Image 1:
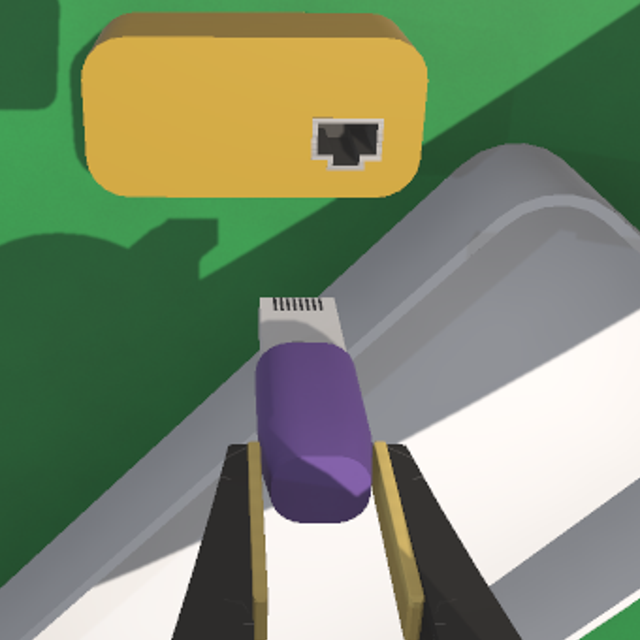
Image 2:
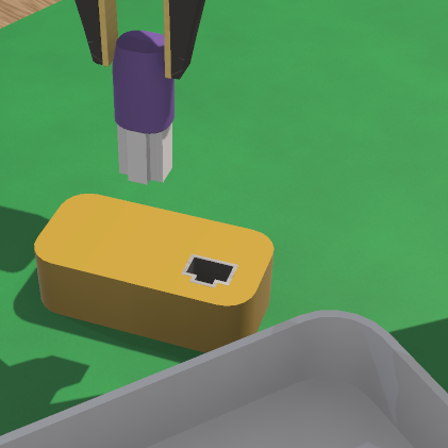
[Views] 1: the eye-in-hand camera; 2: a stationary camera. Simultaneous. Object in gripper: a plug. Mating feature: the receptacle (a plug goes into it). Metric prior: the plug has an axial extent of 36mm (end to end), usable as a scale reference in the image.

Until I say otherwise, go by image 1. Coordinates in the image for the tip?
(295, 314)
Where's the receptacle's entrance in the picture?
(347, 139)
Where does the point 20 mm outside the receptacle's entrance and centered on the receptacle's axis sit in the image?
(363, 182)
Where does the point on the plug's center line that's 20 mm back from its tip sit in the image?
(307, 399)
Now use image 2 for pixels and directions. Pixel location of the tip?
(145, 171)
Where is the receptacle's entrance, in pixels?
(209, 269)
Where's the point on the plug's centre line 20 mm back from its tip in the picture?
(144, 101)
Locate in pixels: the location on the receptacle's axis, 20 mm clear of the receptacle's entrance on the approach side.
(211, 214)
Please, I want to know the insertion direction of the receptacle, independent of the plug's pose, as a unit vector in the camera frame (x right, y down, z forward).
[0.01, 0.73, 0.68]
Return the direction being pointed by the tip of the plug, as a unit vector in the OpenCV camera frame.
[0.00, 0.74, 0.67]
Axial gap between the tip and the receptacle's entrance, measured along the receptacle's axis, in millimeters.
40.4 mm
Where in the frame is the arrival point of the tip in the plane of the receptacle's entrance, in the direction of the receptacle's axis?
(150, 288)
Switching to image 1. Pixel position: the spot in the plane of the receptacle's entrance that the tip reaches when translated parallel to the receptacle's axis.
(279, 198)
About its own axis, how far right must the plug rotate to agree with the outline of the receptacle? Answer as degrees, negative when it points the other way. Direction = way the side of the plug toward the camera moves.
0
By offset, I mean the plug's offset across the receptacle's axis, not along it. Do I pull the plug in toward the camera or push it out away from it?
Pull it in toward the camera, 9.4 mm.
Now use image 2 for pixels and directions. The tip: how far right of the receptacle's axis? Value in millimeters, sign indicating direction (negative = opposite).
-16.9
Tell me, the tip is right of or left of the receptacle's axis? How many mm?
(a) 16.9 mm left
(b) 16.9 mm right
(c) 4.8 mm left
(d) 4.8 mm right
a
